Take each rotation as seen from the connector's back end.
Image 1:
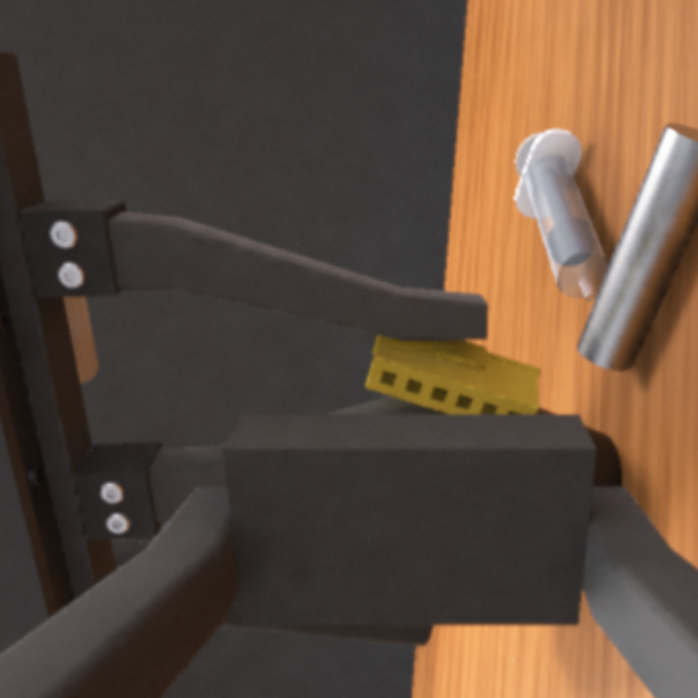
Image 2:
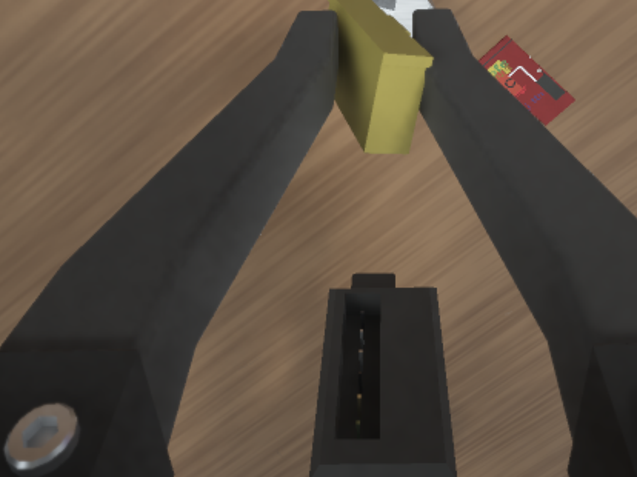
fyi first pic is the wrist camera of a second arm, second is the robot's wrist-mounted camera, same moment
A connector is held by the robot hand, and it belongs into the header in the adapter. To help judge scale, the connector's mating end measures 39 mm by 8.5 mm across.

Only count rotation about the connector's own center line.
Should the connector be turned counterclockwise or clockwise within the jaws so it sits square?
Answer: Clockwise
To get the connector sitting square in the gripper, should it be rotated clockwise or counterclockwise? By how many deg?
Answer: Clockwise, 17.8°
